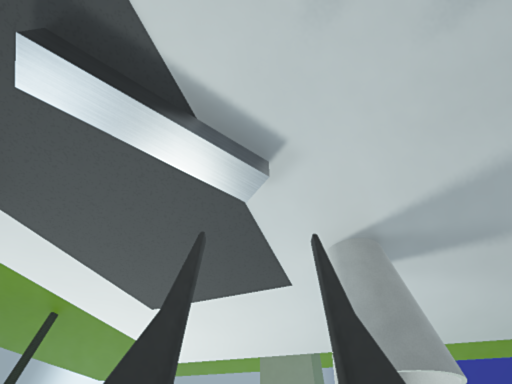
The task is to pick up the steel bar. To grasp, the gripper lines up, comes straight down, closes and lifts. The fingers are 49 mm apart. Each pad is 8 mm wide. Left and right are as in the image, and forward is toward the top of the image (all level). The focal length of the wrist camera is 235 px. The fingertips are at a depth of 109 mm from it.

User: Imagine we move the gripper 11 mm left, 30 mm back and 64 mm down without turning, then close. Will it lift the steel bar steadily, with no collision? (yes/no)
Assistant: no

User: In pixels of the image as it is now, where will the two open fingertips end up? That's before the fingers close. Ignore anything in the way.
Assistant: (211, 194) and (276, 195)

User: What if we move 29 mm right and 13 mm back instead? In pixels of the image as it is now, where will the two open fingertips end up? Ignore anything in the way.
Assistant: (266, 253) and (365, 255)

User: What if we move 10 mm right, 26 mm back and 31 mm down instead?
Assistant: (236, 224) and (313, 225)

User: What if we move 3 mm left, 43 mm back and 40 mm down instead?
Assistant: (219, 230) and (288, 232)

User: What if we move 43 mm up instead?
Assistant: (181, 340) and (332, 343)

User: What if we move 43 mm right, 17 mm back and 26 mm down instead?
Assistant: (290, 220) and (374, 222)

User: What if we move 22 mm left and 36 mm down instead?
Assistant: (180, 186) and (264, 187)

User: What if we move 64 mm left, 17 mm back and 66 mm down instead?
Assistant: (138, 178) and (205, 179)
